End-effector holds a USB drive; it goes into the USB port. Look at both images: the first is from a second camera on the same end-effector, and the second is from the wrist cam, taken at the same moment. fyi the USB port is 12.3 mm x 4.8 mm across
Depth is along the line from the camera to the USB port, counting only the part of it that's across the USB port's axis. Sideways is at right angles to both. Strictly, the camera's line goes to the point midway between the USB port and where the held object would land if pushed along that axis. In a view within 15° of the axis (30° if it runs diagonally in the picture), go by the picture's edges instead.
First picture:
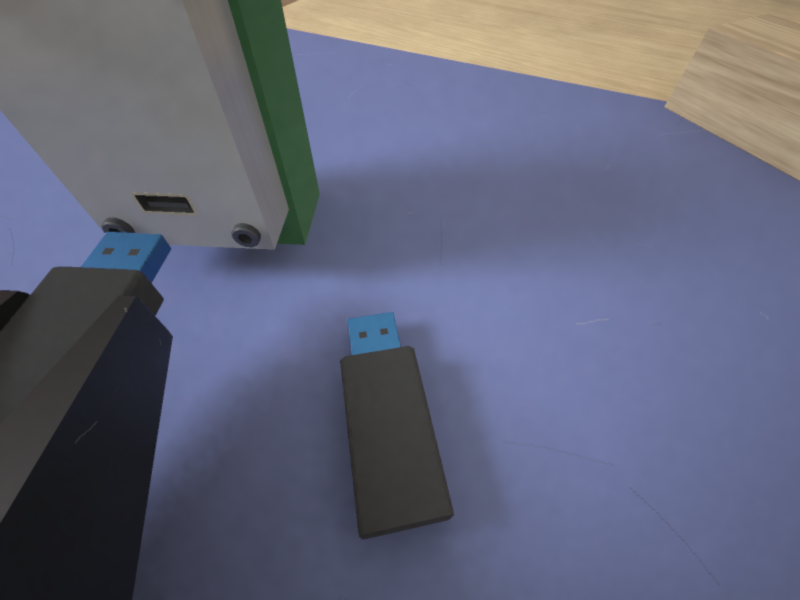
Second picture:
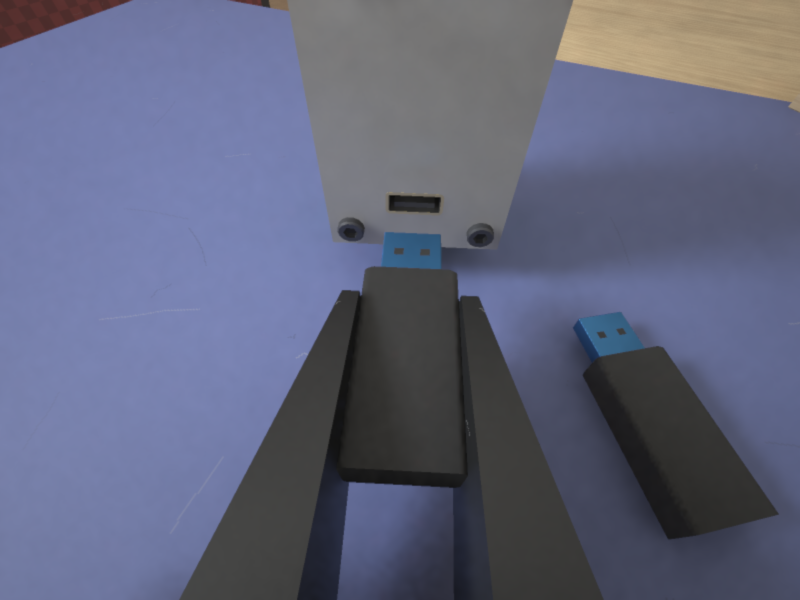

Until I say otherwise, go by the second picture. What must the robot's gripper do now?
It's lined up and straight, so push it straight in.
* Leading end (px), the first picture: [140, 239]
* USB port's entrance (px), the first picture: [164, 204]
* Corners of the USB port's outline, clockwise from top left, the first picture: [133, 194], [186, 196], [195, 213], [144, 210]
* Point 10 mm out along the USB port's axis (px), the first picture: [145, 233]
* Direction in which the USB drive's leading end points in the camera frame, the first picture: [0.05, -0.80, 0.59]
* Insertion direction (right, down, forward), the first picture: [0.05, -0.80, 0.60]
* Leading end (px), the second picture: [412, 239]
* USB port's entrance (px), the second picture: [414, 204]
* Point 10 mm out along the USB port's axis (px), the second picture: [413, 233]
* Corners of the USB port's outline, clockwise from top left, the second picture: [388, 194], [441, 196], [439, 213], [388, 210]
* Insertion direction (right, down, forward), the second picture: [0.05, -0.80, 0.60]
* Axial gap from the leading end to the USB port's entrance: 0.0122 m
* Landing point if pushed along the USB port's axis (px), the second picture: [414, 203]
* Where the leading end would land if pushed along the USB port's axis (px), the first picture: [164, 203]
